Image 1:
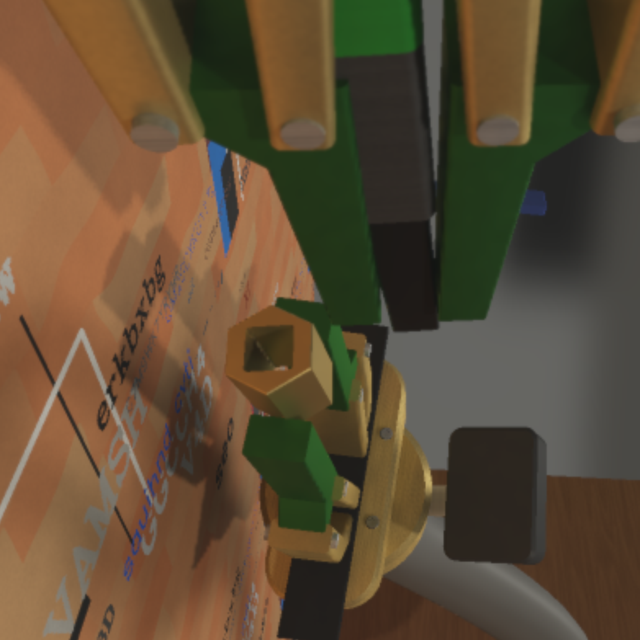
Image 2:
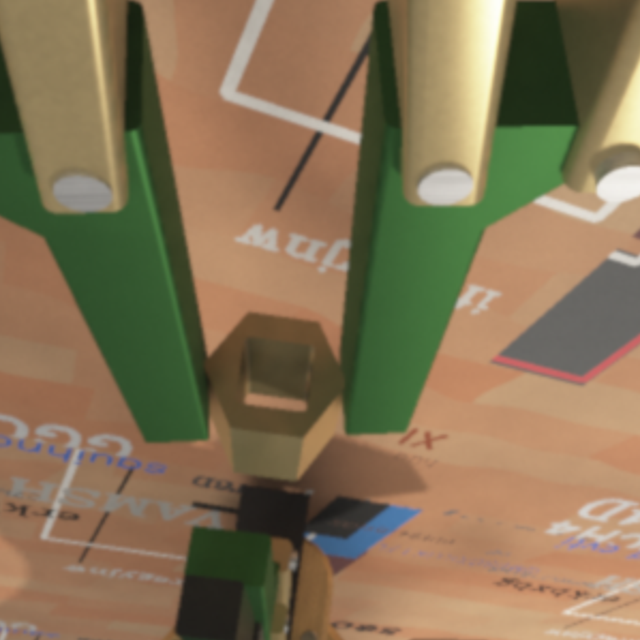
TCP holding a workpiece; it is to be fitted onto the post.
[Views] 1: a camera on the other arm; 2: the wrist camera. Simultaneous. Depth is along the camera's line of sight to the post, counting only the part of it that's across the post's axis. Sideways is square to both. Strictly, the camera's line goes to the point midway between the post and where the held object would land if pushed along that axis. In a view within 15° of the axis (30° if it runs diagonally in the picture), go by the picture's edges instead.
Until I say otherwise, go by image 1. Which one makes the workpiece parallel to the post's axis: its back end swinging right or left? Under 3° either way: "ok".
ok
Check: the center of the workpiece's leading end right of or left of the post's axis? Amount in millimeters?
left, 30 mm
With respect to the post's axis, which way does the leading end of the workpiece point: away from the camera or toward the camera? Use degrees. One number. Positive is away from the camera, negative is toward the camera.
2.1
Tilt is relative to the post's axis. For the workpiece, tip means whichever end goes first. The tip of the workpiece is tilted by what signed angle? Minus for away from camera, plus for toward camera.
-2.1°
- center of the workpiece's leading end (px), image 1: (269, 348)
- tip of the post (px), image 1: (415, 309)
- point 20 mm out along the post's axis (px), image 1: (421, 344)
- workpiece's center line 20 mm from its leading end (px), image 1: (292, 381)
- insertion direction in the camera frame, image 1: [-0.01, -0.35, -0.94]
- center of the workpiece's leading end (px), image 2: (272, 425)
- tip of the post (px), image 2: (209, 608)
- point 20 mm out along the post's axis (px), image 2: (196, 588)
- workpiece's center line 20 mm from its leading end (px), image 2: (275, 380)
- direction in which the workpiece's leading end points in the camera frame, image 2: [-0.10, 0.27, 0.96]
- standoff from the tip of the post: 2 mm
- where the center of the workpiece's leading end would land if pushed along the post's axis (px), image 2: (272, 429)
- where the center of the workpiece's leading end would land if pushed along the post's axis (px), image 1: (266, 344)
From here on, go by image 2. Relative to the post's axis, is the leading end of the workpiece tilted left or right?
left
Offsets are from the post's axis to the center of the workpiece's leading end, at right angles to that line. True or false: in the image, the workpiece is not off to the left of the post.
True
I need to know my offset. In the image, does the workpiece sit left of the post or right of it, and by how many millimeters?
Right of it, 9 mm
